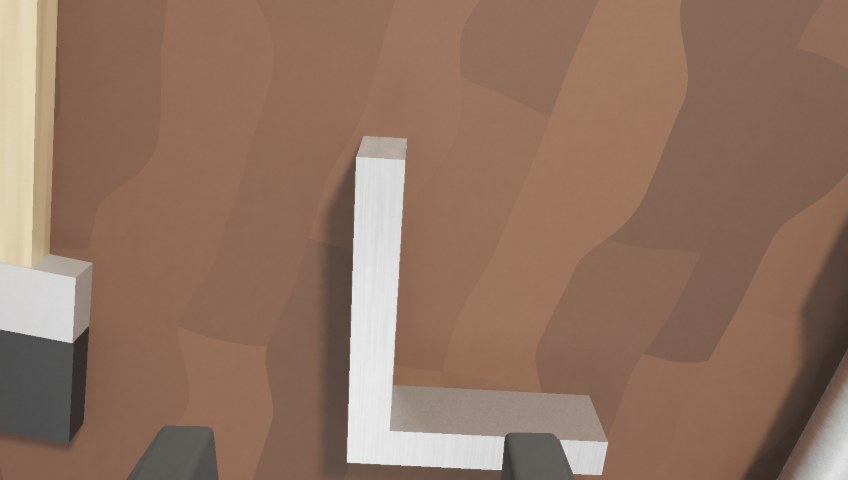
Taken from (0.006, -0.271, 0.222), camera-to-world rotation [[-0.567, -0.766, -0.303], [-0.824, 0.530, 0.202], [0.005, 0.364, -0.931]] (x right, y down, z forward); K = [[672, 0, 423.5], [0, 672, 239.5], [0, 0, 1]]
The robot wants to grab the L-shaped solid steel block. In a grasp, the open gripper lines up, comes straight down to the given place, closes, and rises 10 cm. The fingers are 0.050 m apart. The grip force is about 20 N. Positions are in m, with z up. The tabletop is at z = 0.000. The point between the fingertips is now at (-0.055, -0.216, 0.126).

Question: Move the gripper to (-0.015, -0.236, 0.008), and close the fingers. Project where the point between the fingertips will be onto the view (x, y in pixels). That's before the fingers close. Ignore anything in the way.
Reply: (366, 99)

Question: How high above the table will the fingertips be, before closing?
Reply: 0.008 m

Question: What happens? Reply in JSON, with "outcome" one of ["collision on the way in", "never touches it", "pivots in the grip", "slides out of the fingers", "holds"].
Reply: {"outcome": "never touches it"}
